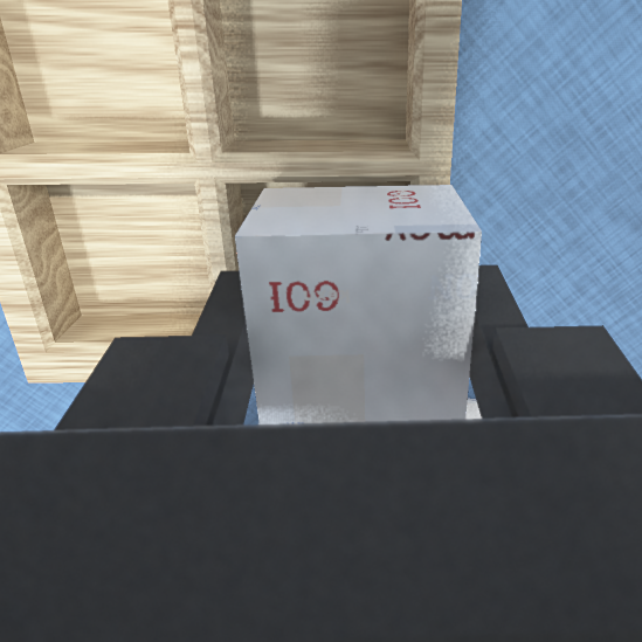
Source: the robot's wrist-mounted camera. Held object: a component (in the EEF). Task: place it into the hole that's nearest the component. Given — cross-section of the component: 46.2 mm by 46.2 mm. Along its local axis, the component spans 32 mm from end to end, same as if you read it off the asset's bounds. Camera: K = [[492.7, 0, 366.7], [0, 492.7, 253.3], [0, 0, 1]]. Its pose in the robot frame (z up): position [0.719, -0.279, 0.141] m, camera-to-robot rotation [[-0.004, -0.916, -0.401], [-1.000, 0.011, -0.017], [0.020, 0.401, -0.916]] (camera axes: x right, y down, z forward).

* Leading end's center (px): (359, 271)
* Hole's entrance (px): (321, 269)
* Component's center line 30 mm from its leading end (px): (360, 332)
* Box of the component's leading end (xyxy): [264, 184, 451, 346]
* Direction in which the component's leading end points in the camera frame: [-0.02, -0.40, 0.92]
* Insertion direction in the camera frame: [-0.02, -0.40, 0.92]
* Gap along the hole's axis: 1.9 mm
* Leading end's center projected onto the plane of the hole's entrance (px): (359, 267)
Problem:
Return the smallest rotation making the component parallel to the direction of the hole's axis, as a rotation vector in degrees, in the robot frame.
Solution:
[0, 0, 0]
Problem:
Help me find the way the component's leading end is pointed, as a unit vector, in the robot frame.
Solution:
[0.00, 0.00, -1.00]
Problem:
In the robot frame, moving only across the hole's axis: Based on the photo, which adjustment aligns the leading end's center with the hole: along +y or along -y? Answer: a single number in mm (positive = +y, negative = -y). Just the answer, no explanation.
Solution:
+10.4
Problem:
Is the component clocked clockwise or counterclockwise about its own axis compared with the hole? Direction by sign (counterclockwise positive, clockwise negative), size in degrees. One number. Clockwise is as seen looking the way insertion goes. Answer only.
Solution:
+1
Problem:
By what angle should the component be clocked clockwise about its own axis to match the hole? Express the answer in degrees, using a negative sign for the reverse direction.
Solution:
+1
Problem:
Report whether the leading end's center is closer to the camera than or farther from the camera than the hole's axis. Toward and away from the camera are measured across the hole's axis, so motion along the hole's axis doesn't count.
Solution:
Closer
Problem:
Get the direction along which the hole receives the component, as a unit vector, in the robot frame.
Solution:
[0.00, 0.00, -1.00]
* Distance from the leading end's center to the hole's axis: 10.4 mm
